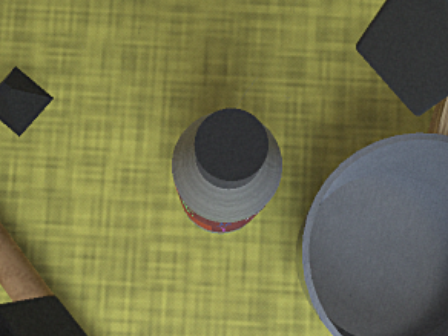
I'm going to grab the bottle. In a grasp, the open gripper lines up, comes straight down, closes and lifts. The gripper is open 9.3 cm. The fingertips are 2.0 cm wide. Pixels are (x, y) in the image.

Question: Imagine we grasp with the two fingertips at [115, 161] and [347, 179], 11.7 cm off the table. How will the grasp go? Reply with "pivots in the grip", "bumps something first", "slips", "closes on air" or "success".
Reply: success
